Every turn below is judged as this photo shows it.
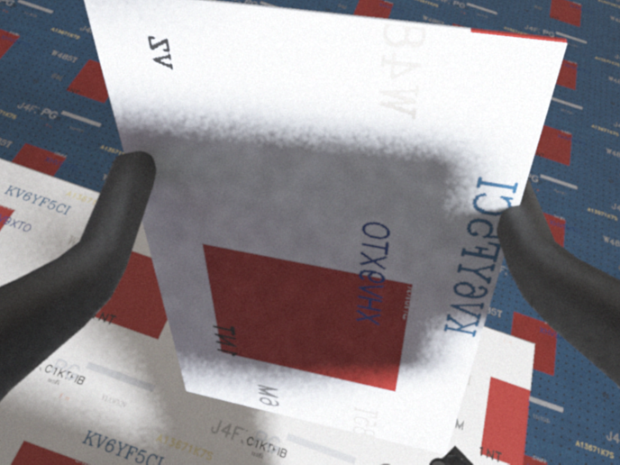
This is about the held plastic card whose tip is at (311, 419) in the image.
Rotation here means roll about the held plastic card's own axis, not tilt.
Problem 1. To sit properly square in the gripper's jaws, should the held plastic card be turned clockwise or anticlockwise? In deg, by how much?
15° anticlockwise
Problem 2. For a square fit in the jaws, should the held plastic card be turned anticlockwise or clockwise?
Anticlockwise
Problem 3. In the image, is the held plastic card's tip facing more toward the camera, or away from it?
Away
